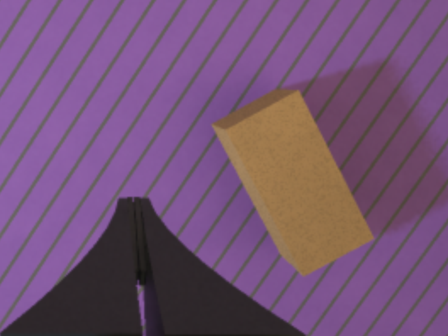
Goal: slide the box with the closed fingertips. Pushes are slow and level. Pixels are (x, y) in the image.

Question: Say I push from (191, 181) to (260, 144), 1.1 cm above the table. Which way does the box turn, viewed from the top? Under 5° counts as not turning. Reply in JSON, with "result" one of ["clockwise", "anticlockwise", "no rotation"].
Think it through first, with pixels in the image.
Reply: In the image, it goes mostly right.
The center of mass is at (288, 178).
The push's line passes above the center of mass.
Pushing right, above the center of mass, turns it clockwise.
Answer: {"result": "clockwise"}
